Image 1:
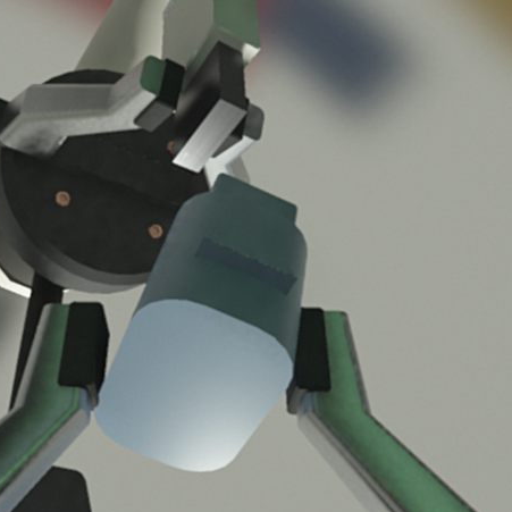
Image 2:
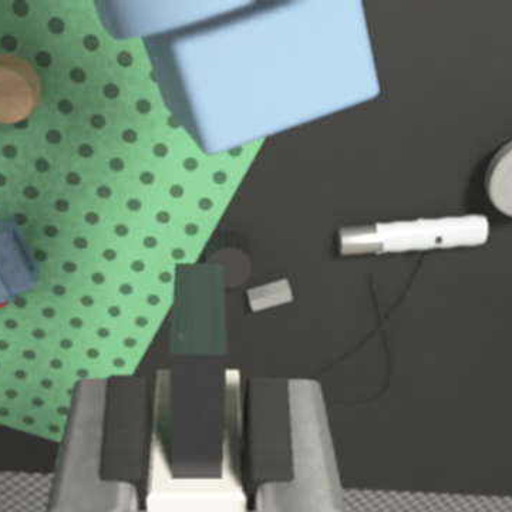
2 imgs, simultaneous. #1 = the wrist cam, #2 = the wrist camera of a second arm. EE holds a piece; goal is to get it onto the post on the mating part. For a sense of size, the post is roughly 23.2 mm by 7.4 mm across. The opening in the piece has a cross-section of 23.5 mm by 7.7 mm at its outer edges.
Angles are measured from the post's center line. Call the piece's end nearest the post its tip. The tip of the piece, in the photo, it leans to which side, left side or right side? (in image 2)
right
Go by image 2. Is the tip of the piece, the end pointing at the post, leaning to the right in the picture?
Yes
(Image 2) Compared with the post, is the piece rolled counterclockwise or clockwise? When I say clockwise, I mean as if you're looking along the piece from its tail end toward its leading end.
Counterclockwise
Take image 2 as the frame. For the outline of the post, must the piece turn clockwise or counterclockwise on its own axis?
Clockwise
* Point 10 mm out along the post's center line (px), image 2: (199, 242)
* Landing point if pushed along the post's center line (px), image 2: (244, 313)
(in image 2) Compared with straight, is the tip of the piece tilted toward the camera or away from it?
The tip is tilted 7° toward the camera.
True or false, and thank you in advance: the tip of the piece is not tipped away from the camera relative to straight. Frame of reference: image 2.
True
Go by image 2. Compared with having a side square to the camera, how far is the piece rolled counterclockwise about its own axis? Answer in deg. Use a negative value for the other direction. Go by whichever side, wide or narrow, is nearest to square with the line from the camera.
10
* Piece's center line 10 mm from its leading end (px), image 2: (230, 13)
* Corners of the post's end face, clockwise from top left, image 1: (220, 99), (247, 112), (198, 172), (173, 162)
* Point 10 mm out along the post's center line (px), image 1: (209, 167)
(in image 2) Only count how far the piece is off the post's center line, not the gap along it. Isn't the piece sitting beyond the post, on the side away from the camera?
No
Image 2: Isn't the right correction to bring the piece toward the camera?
No
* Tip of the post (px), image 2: (198, 304)
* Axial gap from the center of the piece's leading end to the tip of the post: 29.9 mm
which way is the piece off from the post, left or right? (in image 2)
right
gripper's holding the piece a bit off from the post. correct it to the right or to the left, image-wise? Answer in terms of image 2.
to the left
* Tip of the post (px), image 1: (208, 138)
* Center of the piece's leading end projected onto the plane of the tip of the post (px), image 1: (226, 153)
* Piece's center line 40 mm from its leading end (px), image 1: (190, 379)
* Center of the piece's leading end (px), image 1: (229, 246)
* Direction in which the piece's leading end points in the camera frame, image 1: [0.18, -0.61, 0.77]
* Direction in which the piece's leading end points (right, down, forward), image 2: [0.29, 0.84, 0.46]
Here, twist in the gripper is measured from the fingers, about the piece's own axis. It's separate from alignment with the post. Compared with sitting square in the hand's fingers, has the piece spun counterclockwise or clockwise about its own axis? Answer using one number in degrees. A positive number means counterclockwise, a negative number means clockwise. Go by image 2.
-19
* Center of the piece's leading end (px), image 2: (255, 101)
